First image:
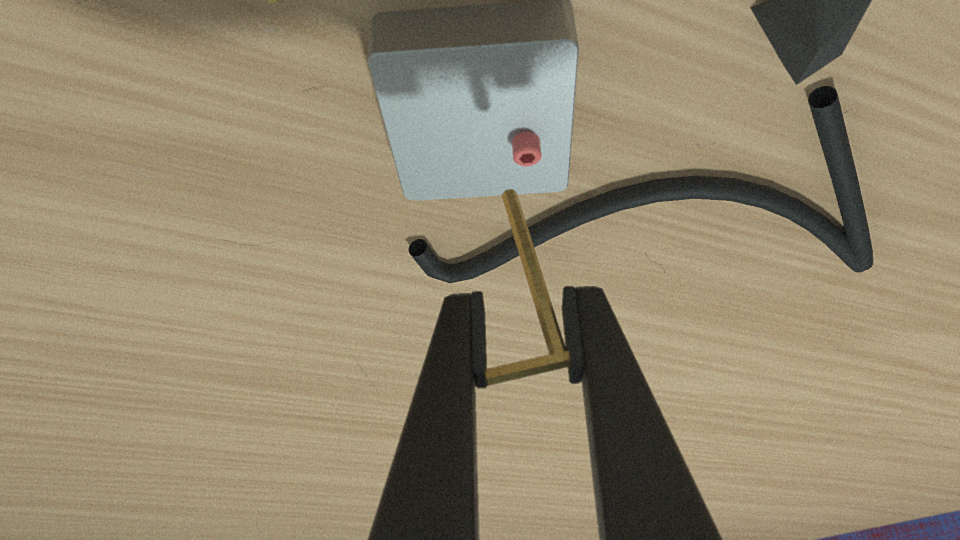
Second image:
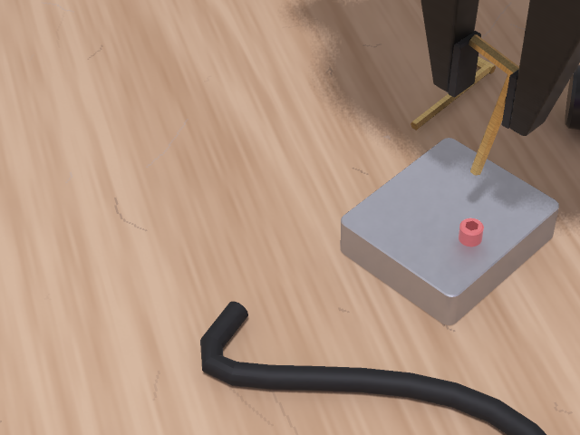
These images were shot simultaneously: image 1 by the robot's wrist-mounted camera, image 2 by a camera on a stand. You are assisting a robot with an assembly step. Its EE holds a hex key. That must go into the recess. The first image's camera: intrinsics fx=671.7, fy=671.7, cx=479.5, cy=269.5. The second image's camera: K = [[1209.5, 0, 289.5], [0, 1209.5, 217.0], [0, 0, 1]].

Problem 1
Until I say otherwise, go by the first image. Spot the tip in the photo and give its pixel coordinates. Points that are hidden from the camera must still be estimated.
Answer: [508, 192]
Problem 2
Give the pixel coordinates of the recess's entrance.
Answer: [527, 158]
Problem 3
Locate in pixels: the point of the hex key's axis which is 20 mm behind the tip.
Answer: [535, 278]
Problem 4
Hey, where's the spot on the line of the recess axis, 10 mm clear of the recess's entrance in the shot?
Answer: [530, 196]
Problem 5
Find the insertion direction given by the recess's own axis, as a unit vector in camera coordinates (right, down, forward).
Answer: [-0.03, -0.86, 0.51]
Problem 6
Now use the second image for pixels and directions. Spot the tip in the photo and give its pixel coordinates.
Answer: [475, 171]
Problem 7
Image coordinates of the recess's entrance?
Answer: [471, 225]
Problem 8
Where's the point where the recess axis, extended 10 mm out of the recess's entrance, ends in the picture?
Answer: [475, 197]
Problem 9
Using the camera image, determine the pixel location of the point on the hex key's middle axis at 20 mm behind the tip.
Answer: [496, 119]
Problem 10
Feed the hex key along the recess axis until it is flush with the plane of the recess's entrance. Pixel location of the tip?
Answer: [471, 206]
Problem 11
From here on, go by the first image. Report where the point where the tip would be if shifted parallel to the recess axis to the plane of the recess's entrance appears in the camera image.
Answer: [505, 143]
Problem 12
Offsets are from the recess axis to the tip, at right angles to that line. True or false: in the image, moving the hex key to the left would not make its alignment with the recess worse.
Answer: False
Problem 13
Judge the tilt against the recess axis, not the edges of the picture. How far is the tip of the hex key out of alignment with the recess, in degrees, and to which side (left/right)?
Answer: 11 degrees, left
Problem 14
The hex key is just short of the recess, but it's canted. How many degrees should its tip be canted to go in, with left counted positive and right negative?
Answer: -11°
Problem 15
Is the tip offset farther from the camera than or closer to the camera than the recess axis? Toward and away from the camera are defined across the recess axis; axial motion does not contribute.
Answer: Closer
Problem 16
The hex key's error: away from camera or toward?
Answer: Toward the camera.
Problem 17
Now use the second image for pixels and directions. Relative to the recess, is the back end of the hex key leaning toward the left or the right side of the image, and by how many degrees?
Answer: Toward the right side, 9 degrees
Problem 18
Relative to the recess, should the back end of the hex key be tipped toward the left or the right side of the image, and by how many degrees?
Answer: Toward the left side, 9 degrees
